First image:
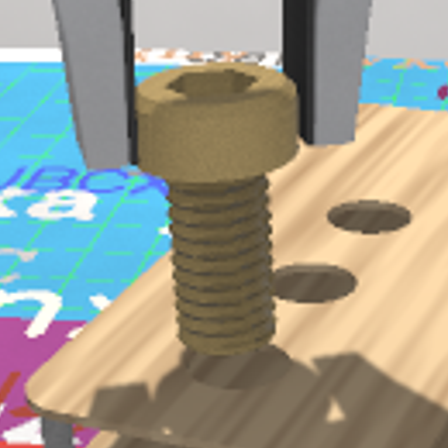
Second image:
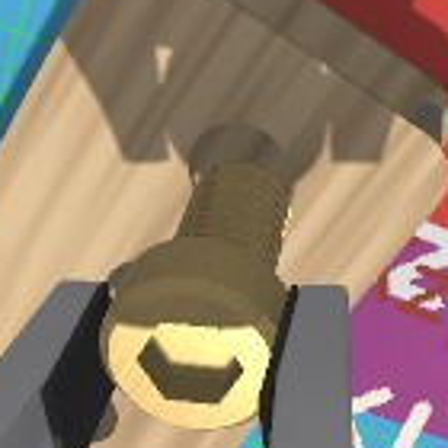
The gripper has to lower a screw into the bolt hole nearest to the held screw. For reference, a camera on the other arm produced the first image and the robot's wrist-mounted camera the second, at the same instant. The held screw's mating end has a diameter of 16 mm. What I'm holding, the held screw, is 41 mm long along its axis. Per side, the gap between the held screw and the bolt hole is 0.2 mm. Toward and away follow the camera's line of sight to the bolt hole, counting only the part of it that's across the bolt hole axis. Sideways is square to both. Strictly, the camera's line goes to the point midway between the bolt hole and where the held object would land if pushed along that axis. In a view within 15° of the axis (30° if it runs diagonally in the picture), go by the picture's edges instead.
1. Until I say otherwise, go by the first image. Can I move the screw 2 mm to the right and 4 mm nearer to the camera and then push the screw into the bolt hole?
Yes. It's already straight, so go ahead.
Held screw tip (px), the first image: (227, 334)
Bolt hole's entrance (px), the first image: (238, 363)
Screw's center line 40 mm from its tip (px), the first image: (212, 90)
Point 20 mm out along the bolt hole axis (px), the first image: (234, 246)
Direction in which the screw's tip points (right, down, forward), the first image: [0.00, 0.86, 0.51]
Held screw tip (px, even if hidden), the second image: (241, 203)
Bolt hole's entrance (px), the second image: (238, 169)
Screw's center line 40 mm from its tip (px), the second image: (191, 359)
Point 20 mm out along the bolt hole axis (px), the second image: (211, 232)
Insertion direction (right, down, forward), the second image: [-0.01, -0.52, 0.85]
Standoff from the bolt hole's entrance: 3 mm
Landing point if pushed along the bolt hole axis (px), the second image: (245, 194)
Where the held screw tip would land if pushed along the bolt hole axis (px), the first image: (228, 351)
